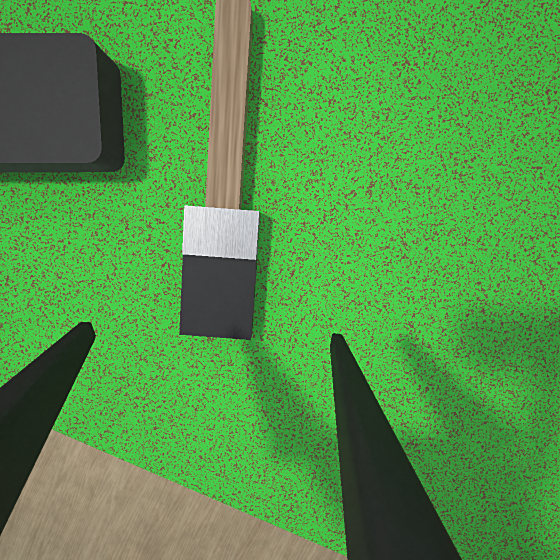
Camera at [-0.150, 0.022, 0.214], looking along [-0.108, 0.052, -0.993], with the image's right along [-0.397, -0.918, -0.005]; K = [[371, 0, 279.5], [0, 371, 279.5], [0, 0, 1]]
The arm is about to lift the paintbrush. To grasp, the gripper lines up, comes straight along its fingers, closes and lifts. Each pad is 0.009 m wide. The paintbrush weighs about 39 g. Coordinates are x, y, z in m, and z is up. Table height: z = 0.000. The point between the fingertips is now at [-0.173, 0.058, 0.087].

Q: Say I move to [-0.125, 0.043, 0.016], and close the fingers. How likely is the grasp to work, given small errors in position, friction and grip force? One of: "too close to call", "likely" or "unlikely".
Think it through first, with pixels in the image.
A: Open fingertips: [146, 202] and [305, 210]
Their height above the table: 0.016 m
Way in: clear.
Between the pads: nothing. They close 0.001 m short of it.
Answer: unlikely

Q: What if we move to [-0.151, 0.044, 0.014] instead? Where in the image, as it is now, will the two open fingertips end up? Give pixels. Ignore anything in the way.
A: [167, 248] and [322, 255]

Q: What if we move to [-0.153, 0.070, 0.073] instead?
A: [61, 285] and [277, 295]

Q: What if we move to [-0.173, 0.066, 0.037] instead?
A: [131, 309] and [302, 317]

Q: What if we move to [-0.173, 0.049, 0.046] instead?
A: [156, 299] and [337, 307]

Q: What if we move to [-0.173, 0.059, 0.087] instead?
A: [92, 330] and [329, 340]

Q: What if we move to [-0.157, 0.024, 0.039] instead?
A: [194, 244] and [372, 252]
